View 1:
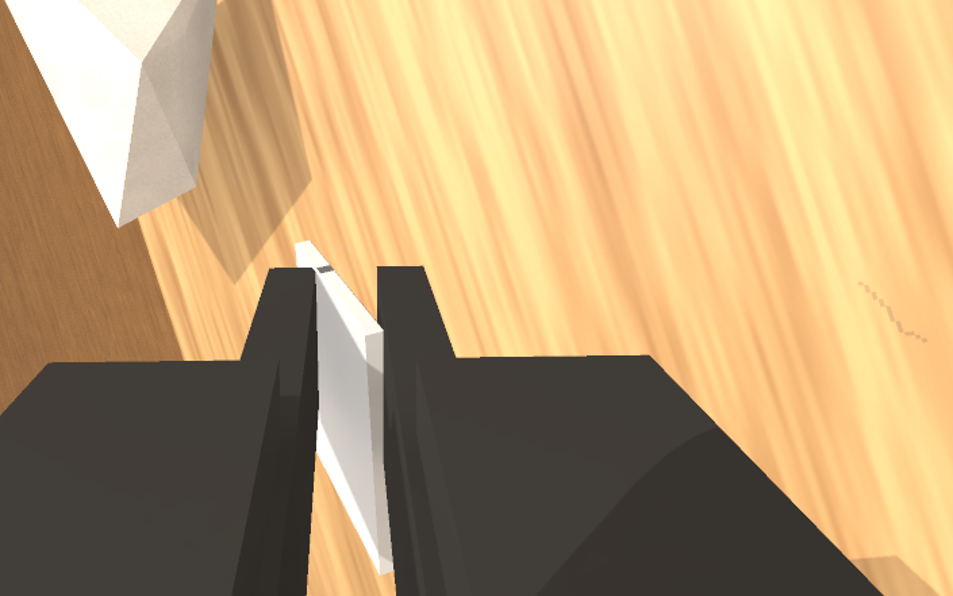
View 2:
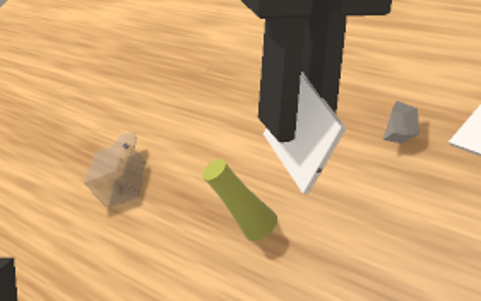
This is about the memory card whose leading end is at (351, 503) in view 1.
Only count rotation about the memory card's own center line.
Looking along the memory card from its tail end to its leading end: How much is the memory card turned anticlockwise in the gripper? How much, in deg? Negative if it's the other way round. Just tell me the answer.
20
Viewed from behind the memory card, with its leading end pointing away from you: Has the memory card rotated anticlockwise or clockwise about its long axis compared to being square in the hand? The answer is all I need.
Anticlockwise
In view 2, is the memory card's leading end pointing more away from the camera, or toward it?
Toward
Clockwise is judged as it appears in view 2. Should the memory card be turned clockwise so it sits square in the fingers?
No
